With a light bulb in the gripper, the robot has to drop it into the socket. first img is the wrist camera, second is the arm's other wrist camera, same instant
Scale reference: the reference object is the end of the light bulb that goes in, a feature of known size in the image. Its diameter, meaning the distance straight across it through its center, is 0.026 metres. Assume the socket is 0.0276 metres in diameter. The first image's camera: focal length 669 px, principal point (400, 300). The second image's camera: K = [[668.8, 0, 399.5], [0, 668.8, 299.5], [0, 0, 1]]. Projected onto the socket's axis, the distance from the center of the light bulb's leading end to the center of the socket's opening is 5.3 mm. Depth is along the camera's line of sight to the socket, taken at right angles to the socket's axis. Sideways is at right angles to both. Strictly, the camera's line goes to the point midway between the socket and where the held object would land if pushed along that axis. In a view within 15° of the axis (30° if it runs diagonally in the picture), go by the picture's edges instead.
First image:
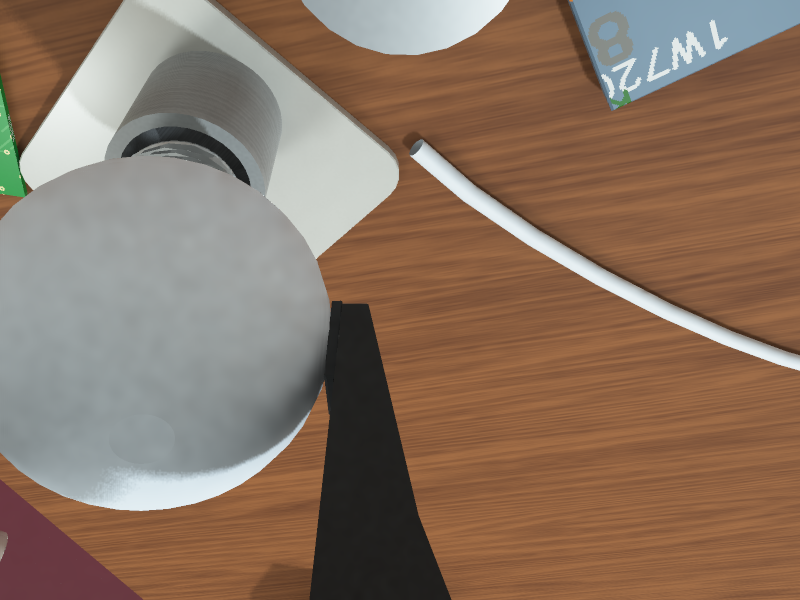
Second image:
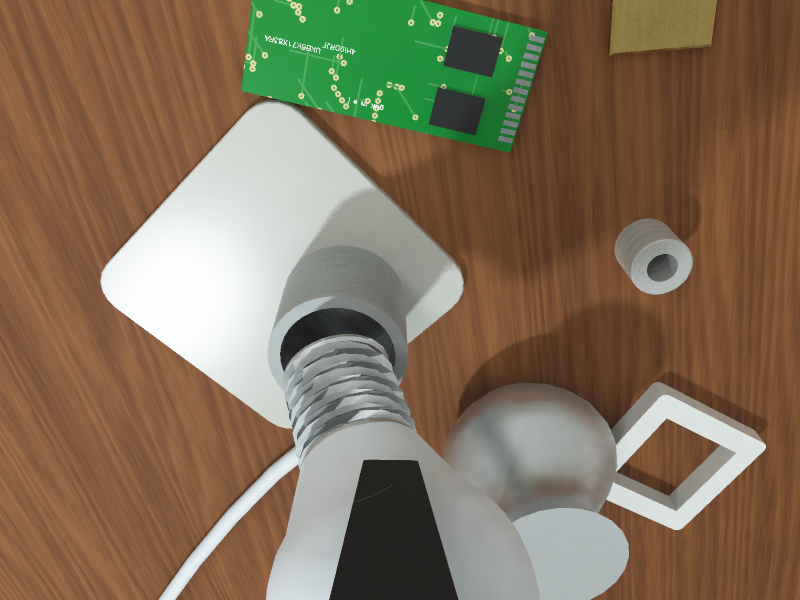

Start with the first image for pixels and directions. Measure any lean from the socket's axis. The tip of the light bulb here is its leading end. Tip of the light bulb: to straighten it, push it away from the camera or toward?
Toward
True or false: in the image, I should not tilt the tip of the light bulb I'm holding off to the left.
True
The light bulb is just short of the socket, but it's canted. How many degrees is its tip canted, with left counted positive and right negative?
+4.0°
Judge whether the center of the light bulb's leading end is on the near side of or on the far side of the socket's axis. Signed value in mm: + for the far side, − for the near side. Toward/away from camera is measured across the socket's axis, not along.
0.1
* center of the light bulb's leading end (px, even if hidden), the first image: (180, 199)
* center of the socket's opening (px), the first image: (186, 184)
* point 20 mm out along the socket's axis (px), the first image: (162, 243)
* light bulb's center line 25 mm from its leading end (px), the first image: (173, 245)
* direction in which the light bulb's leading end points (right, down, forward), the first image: [-0.23, -0.46, 0.86]
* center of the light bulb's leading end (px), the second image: (336, 370)
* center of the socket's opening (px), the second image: (338, 358)
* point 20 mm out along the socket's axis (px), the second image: (332, 409)
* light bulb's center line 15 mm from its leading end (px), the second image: (350, 421)
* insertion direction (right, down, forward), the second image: [-0.02, -0.48, 0.88]
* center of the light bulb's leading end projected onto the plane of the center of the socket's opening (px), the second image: (337, 358)
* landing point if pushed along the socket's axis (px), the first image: (186, 184)
